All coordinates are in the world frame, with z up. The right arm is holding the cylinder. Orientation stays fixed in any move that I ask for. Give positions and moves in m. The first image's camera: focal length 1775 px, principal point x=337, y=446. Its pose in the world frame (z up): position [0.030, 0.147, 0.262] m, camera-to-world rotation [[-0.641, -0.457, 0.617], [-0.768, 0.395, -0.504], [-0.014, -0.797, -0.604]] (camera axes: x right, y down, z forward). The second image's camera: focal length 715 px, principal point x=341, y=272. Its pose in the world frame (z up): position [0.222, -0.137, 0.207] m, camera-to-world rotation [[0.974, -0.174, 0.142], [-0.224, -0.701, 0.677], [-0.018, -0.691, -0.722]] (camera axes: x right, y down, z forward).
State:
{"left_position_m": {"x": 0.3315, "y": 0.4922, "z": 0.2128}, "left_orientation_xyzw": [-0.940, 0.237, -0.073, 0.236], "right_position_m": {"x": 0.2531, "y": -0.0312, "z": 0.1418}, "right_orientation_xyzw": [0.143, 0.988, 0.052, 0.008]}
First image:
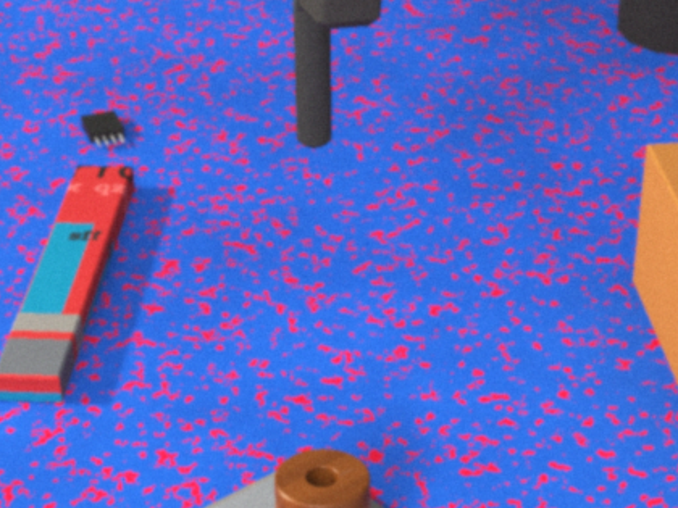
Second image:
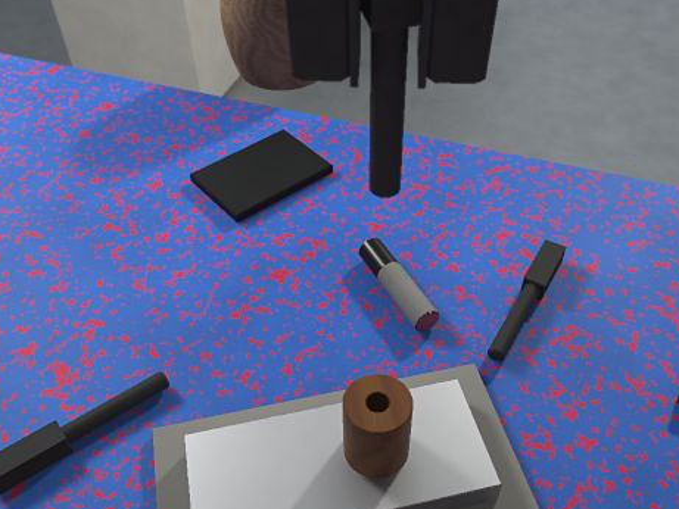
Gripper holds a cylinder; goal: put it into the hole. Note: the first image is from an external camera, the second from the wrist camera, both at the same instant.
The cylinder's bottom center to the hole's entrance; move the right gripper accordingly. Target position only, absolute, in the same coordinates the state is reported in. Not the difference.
{"x": 0.2531, "y": -0.0312, "z": 0.0659}
